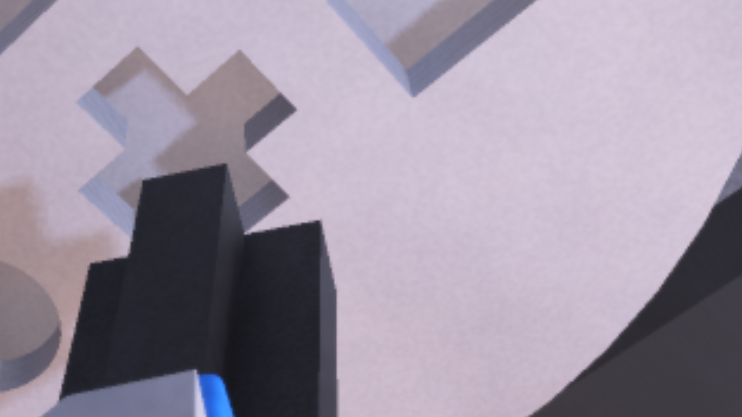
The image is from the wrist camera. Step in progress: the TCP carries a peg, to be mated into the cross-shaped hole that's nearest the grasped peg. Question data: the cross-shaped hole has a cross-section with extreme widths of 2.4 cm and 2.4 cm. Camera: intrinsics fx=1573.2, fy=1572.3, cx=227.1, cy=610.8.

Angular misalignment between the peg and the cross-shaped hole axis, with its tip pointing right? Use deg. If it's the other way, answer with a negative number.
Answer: 4
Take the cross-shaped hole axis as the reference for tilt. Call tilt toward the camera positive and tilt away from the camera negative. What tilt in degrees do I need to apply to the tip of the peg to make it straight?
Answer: +4°
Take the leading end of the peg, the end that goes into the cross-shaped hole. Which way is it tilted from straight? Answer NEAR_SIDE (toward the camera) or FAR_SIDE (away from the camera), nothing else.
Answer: FAR_SIDE
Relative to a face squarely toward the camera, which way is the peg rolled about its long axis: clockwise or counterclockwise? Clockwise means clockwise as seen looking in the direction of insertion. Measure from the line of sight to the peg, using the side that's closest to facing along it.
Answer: Counterclockwise
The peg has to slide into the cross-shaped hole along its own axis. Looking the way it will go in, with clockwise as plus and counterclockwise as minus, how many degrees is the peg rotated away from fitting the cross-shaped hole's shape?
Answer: +29°
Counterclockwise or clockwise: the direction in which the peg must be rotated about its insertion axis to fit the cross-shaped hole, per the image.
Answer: counterclockwise
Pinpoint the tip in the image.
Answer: [213, 278]
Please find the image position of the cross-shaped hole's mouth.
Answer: [185, 150]
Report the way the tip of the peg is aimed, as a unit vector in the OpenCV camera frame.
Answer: [0.05, -0.67, 0.74]
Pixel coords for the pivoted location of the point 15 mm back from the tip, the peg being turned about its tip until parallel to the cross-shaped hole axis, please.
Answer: [215, 371]
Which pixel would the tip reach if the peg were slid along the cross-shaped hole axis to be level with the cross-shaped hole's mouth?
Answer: [210, 151]
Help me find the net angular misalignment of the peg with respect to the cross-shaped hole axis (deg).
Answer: 5 degrees
